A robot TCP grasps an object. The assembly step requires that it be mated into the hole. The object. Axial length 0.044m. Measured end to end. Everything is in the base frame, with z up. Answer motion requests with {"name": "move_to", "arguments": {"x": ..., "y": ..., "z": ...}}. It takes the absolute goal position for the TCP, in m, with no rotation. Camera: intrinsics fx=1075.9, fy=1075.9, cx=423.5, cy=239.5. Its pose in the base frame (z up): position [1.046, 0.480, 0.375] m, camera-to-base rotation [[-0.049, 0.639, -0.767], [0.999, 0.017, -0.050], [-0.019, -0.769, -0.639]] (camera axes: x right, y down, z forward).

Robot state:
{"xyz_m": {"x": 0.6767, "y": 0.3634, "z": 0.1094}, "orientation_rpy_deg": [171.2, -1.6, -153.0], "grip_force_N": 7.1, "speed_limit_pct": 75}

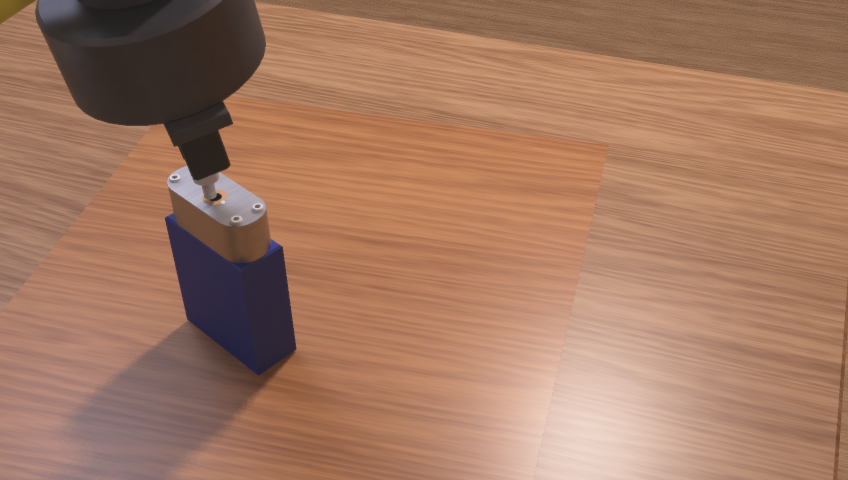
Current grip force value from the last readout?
7.1 N

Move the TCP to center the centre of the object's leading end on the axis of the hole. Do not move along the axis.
{"name": "move_to", "arguments": {"x": 0.6744, "y": 0.3646, "z": 0.1094}}
